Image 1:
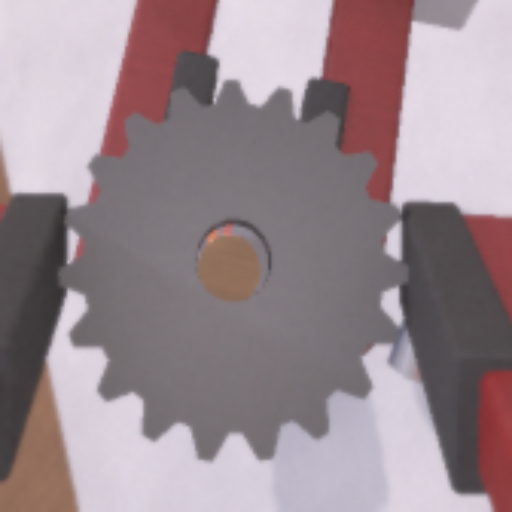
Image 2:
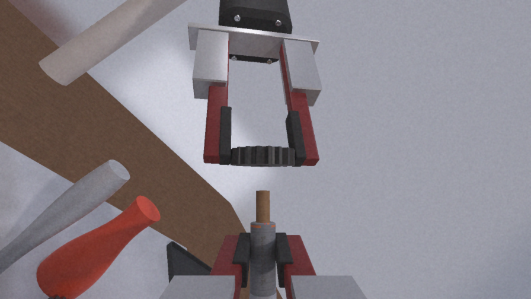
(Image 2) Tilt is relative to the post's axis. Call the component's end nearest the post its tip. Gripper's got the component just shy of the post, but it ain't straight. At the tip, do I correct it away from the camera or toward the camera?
Toward
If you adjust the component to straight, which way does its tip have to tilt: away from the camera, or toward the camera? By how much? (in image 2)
Toward the camera, 4.1 degrees
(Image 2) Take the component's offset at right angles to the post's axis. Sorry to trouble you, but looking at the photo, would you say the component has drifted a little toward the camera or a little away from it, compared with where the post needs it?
toward
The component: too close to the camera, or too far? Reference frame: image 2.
Too close
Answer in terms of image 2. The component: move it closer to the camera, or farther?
Farther
